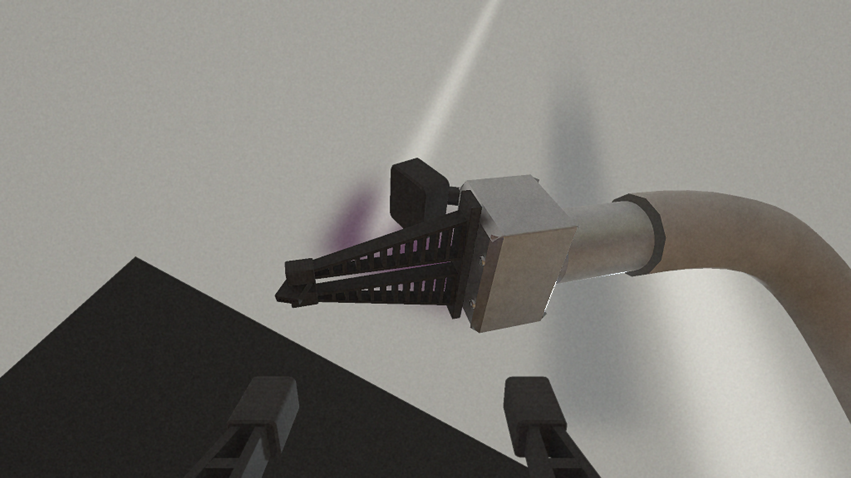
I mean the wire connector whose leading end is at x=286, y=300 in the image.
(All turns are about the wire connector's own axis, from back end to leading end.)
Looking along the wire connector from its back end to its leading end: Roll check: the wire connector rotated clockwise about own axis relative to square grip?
yes
